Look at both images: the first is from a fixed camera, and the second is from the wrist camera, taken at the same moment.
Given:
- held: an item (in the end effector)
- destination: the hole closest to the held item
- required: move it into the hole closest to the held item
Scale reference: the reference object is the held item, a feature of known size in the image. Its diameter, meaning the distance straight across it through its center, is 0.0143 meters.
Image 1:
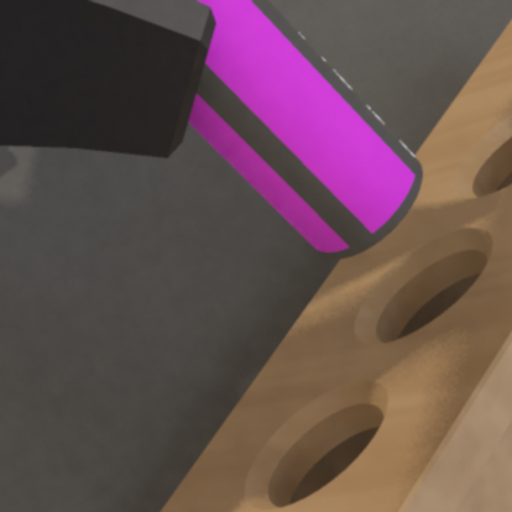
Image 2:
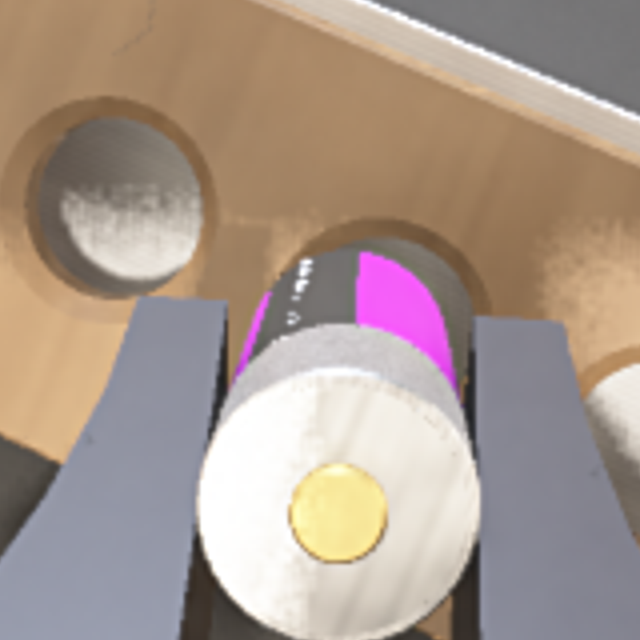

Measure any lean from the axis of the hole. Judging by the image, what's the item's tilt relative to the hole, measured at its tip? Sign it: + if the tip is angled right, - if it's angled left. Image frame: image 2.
-9.5°
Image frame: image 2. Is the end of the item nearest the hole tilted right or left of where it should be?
left
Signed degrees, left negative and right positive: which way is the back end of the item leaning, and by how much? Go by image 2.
+9.5°
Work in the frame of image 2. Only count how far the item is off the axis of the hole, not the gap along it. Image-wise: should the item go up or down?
Down
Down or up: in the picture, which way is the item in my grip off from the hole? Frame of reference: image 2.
up
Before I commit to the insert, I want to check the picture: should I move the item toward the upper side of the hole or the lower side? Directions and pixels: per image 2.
Move it toward the lower side in the picture.
